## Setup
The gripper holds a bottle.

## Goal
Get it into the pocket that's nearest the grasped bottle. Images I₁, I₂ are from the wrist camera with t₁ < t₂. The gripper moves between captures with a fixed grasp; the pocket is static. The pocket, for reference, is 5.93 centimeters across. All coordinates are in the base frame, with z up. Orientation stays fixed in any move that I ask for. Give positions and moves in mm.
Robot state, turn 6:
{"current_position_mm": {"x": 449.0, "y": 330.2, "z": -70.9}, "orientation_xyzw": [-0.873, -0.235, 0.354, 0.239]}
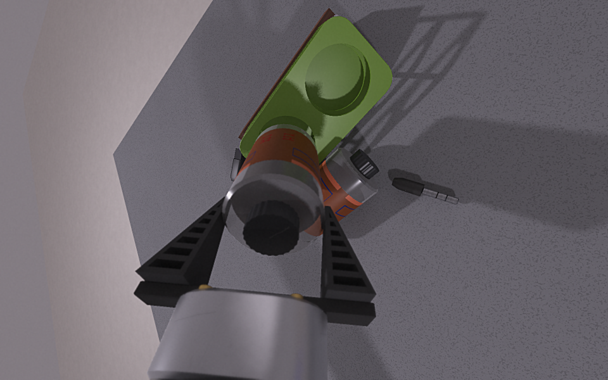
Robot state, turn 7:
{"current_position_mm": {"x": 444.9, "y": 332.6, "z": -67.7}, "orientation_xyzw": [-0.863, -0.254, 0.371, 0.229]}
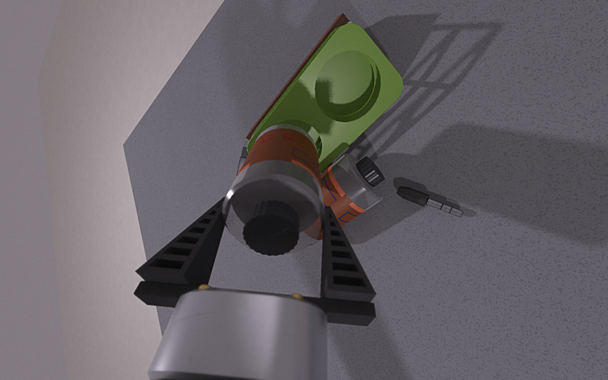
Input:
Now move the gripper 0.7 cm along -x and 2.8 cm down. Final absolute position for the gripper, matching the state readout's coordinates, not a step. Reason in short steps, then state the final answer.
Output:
Now at {"x": 444.9, "y": 332.6, "z": -67.7}
Move by {"x": -7.0, "y": 0.0, "z": -28.0}
x: 444.9 - 7.0 = 437.9
y: 332.6 + 0.0 = 332.6
z: -67.7 - 28.0 = -95.7
So: {"x": 437.9, "y": 332.6, "z": -95.7}
